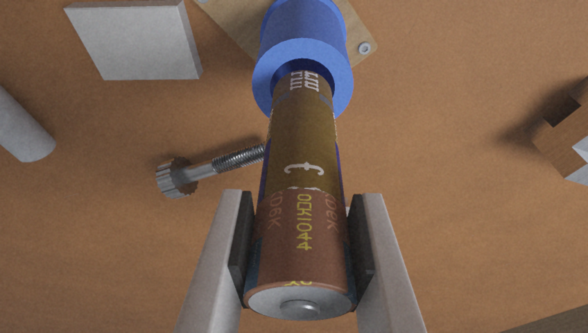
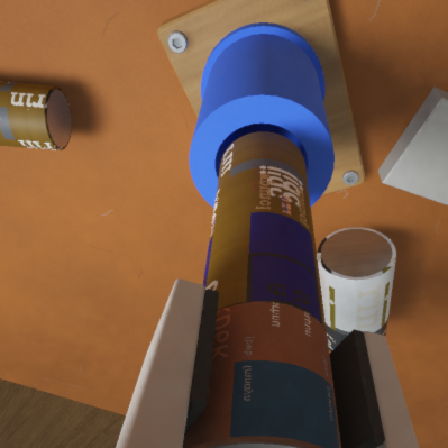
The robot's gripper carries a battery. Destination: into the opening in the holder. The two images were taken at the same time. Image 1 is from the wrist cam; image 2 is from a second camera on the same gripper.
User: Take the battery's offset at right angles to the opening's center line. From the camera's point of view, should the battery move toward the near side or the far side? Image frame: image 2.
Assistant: Toward the far side.
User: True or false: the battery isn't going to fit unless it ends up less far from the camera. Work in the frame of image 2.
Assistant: False
